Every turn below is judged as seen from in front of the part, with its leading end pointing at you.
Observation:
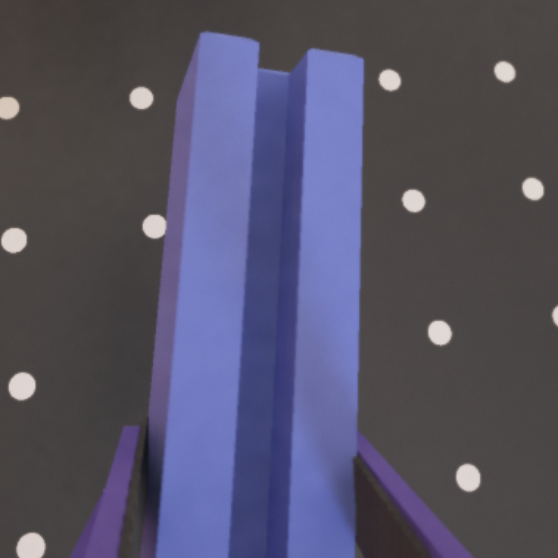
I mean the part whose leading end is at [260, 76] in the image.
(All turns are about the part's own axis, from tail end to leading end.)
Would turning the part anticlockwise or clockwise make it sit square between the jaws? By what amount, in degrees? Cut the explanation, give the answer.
7.8° clockwise
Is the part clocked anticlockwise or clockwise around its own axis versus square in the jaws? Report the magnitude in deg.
7.8° anticlockwise
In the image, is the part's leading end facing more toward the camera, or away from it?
Away
